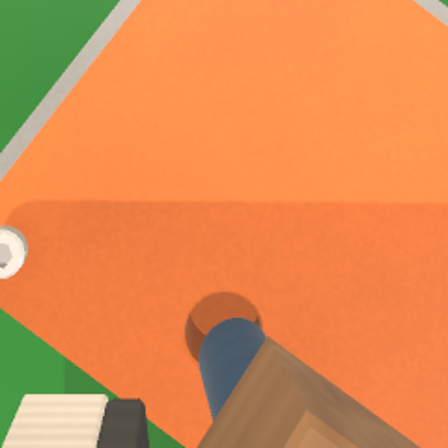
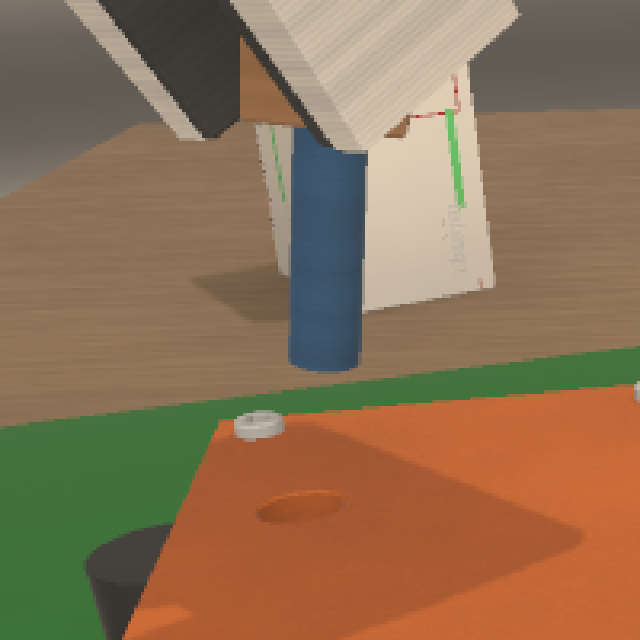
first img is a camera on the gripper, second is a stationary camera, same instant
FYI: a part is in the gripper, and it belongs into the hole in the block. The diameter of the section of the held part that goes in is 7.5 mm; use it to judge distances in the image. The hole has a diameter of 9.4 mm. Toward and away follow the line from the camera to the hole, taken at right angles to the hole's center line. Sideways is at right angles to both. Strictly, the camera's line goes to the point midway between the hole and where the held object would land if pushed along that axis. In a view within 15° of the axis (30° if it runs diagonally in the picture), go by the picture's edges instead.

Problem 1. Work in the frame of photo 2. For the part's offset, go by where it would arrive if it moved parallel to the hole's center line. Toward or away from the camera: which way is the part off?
Away from the camera
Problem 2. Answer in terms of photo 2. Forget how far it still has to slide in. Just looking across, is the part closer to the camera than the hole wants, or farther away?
farther away
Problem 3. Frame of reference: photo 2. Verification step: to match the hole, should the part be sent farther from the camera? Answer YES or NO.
NO
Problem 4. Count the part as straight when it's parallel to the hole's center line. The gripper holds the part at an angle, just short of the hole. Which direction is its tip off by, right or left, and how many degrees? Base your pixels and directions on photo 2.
Left, 9.5 degrees
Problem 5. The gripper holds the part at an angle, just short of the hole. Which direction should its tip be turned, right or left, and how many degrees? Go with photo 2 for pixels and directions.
Right, 9.5 degrees
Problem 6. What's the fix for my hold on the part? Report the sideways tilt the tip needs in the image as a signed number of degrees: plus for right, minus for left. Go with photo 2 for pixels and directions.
9.5°
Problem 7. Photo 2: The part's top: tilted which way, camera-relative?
Toward the camera.
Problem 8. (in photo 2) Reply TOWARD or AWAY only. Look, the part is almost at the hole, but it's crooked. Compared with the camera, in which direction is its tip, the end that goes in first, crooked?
AWAY
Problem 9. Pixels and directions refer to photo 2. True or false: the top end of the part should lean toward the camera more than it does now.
False
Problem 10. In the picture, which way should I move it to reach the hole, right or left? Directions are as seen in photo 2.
left
